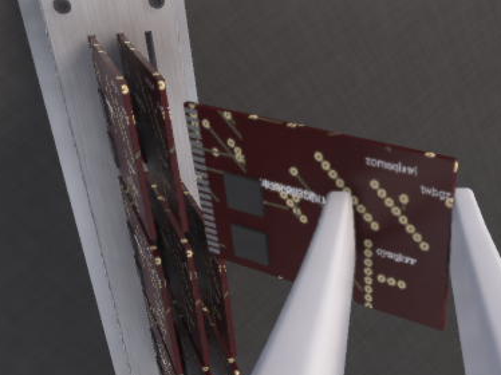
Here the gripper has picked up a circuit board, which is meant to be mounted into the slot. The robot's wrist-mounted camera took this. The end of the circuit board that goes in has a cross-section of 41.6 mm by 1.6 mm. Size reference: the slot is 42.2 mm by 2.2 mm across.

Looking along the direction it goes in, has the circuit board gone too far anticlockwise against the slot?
Yes
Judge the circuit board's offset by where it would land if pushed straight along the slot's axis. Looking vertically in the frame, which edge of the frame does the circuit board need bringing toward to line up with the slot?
The top edge
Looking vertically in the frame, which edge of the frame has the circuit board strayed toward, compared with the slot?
The bottom edge
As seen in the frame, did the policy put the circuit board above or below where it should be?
Below
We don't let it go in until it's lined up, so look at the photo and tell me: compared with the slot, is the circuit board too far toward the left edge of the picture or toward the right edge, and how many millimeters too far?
Toward the left edge, 5 mm
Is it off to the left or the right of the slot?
left
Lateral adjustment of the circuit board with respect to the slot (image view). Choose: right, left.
Right
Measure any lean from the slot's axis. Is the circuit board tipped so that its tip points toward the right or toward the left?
Its tip points toward the left.
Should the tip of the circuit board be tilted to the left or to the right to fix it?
The tip should be tilted to the right.
